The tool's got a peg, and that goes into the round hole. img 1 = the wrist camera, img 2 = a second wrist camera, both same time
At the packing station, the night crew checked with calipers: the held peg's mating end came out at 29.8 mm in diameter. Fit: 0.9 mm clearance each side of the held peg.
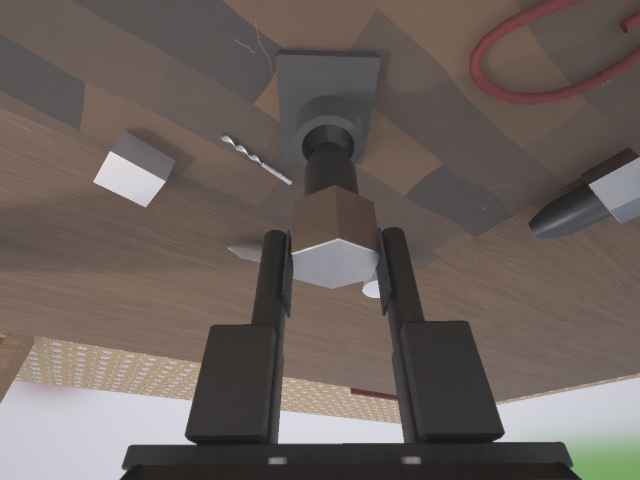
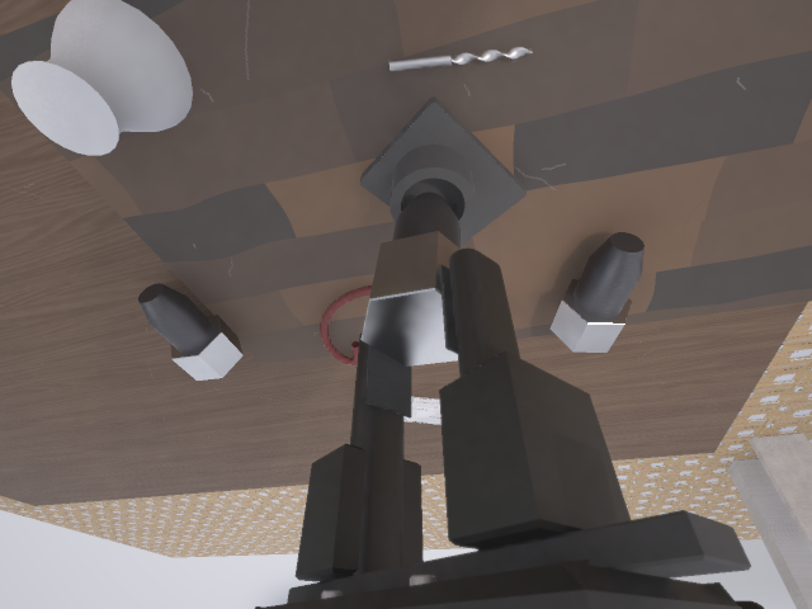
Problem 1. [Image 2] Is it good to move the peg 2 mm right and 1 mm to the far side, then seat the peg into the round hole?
Not yet. Tilt the peg's tail end 3.1° right, pivoting on its leading end. Then make that move, and guide it straight in.
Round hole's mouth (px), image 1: (328, 148)
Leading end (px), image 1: (328, 153)
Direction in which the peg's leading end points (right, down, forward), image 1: [-0.02, -0.82, 0.57]
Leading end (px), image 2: (429, 208)
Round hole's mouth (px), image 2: (432, 207)
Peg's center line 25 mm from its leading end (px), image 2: (426, 239)
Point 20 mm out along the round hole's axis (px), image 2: (433, 232)
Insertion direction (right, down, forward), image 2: [0.03, -0.74, 0.67]
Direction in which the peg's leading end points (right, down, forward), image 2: [0.09, -0.72, 0.68]
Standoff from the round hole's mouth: 3 mm
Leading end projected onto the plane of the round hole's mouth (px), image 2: (429, 205)
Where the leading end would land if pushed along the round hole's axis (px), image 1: (328, 151)
